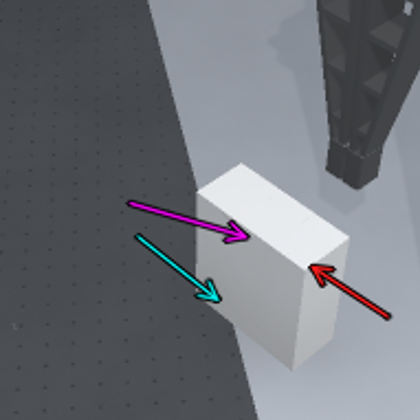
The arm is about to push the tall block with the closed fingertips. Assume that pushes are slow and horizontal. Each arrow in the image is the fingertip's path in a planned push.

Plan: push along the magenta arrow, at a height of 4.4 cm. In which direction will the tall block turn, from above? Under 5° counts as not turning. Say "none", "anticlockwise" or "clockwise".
none
